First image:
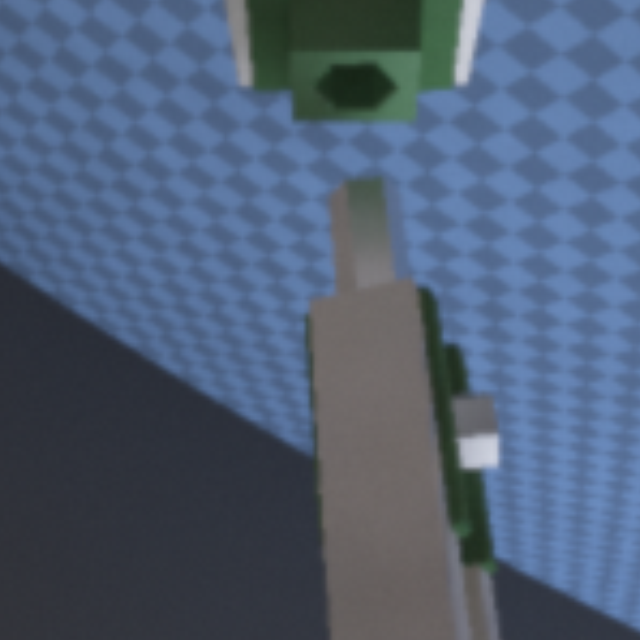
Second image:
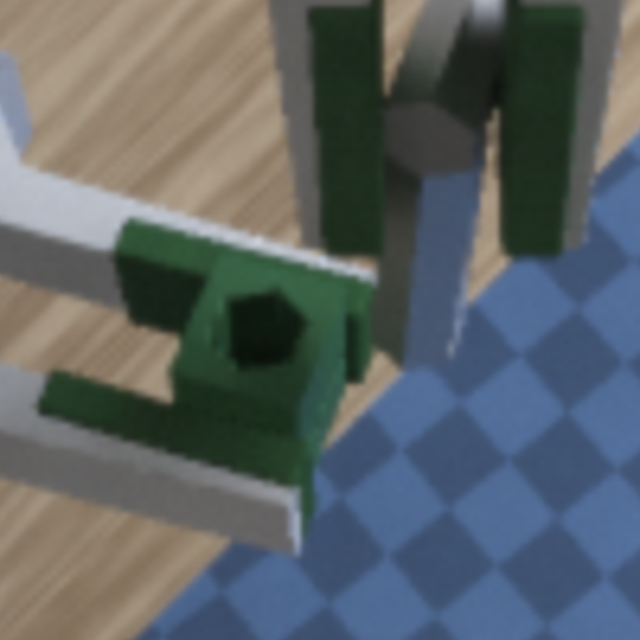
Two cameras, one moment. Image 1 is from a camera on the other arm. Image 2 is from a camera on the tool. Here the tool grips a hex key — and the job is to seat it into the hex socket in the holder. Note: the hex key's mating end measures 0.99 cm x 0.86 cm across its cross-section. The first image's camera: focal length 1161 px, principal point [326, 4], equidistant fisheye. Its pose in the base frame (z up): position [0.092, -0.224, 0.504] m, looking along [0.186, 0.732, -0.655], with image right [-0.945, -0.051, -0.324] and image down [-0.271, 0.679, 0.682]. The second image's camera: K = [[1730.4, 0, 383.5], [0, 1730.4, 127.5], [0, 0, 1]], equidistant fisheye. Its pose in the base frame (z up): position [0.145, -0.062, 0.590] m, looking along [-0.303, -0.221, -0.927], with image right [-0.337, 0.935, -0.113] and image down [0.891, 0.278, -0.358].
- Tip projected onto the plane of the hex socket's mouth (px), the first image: [363, 163]
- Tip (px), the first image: [363, 191]
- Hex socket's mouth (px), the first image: [354, 88]
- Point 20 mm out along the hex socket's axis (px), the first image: [357, 223]
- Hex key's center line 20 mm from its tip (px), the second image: [429, 215]
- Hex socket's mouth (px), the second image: [258, 328]
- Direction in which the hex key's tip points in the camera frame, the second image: [-0.05, 0.67, 0.74]
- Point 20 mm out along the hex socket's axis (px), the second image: [250, 219]
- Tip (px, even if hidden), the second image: [416, 337]
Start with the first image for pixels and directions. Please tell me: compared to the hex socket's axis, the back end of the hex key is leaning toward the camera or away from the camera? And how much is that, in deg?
Away, 0.5°
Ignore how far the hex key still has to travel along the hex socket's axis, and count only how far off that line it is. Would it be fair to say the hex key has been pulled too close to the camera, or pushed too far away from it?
pushed
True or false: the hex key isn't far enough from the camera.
False
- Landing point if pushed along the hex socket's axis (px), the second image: [414, 360]
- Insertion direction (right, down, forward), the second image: [-0.02, 0.62, 0.78]
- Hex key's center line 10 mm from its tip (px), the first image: [370, 255]
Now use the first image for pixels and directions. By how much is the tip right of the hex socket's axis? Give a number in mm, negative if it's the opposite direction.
0.9
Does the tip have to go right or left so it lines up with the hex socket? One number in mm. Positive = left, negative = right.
0.9
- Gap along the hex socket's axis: 4.6 mm
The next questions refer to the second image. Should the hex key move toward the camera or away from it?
away
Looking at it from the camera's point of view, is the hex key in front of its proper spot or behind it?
front
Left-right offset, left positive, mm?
-16.6 mm
